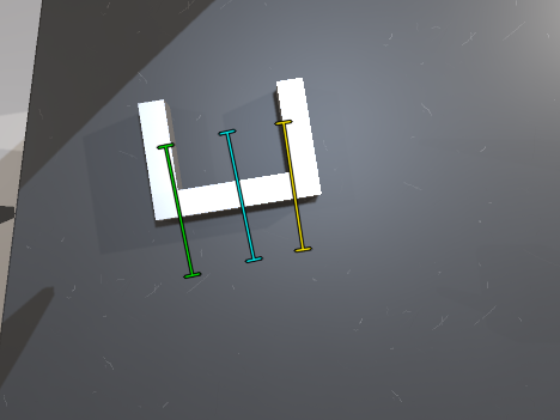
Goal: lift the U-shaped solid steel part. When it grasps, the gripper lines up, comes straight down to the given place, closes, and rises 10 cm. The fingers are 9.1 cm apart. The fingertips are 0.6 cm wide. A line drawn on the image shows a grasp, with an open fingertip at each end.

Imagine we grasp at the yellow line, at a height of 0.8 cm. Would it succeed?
No.
